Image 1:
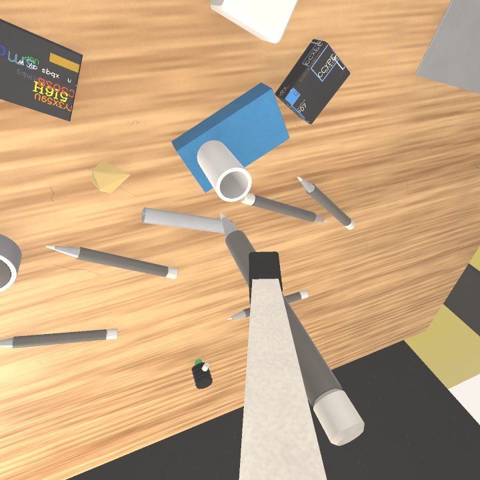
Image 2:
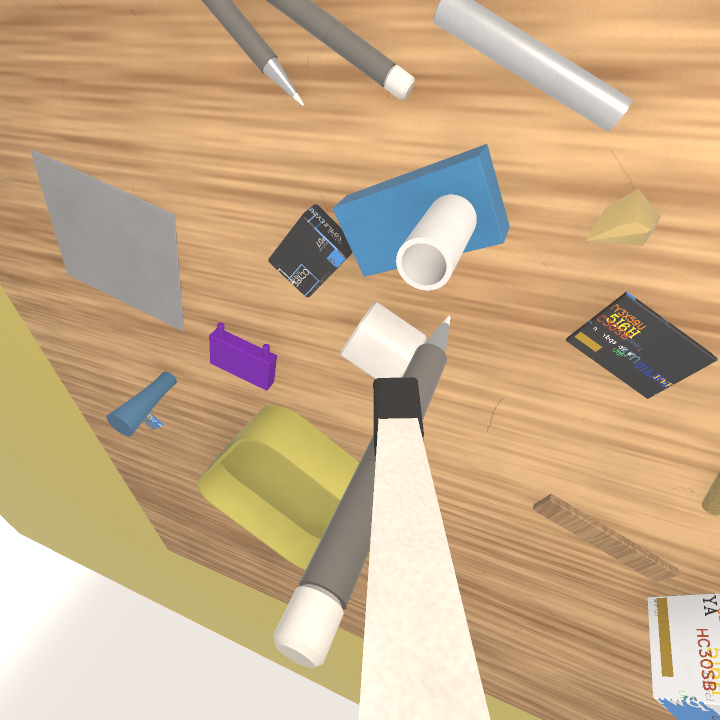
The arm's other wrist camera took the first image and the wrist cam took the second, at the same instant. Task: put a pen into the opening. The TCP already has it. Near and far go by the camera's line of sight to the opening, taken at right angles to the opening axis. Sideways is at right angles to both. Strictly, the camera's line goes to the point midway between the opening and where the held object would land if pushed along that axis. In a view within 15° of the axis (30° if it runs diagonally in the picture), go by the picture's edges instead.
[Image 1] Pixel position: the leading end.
x=220, y=213

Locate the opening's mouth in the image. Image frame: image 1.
x=234, y=185

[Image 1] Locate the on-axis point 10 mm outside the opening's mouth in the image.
x=241, y=194

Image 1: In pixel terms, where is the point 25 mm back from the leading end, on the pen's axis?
x=240, y=247

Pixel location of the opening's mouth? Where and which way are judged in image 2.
x=423, y=264

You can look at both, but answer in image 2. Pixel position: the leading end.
x=449, y=316

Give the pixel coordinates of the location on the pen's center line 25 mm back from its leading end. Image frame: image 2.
x=424, y=370

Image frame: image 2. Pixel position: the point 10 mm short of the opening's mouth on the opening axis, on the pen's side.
x=414, y=279

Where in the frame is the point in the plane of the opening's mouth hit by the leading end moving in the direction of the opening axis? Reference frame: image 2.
x=467, y=277

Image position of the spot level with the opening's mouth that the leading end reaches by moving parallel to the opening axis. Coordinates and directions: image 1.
x=206, y=188

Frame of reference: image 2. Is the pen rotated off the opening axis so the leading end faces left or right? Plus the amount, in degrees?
0°

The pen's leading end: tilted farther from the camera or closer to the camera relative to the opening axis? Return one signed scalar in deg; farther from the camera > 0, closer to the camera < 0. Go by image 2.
0

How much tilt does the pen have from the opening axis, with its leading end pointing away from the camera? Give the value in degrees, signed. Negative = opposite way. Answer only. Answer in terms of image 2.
0

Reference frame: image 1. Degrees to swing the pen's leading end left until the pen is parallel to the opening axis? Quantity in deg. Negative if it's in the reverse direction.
0

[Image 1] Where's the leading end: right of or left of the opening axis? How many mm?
12.9 mm left

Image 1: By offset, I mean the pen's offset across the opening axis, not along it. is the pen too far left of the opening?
yes
